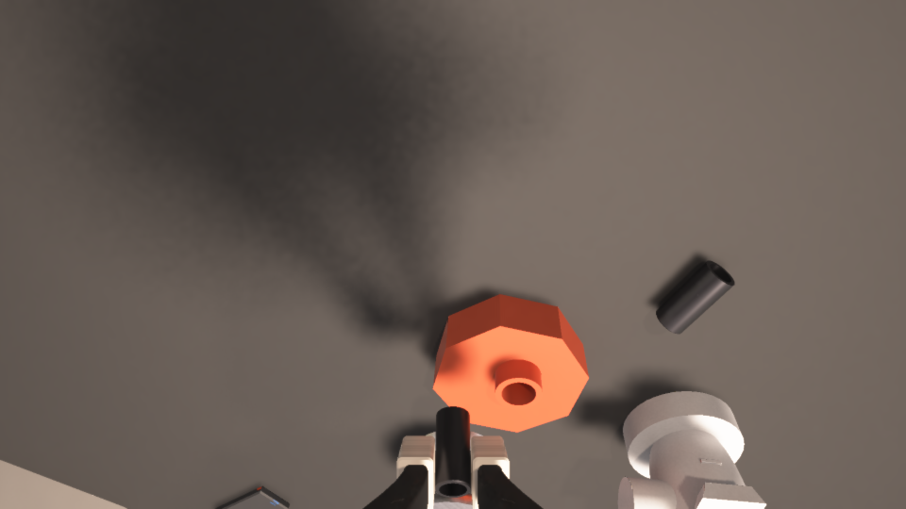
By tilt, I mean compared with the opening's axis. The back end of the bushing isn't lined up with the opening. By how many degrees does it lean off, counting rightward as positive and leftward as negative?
+3°

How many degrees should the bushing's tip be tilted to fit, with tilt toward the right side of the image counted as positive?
3°

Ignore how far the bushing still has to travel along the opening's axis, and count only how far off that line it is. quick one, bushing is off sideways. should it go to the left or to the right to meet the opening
to the right

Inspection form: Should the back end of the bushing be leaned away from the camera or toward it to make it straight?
The back end should be leaned 7° toward the camera.

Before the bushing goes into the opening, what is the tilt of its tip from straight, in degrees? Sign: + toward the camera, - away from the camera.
+7°

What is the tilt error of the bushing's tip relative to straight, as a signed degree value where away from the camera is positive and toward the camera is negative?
-7°
